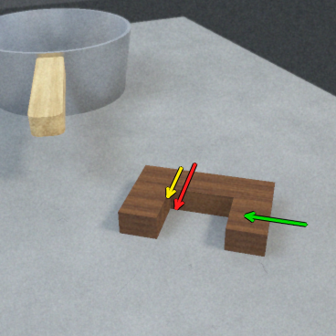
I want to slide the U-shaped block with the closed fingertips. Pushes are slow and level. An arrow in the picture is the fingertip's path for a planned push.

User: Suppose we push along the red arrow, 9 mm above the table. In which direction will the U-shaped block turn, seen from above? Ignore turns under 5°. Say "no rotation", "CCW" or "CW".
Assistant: CCW

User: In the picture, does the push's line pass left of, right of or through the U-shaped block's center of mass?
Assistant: Left of it

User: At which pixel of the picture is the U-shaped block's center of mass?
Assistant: (201, 203)

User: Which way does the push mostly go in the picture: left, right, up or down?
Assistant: down

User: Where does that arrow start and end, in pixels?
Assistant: From (194, 164) to (176, 208)
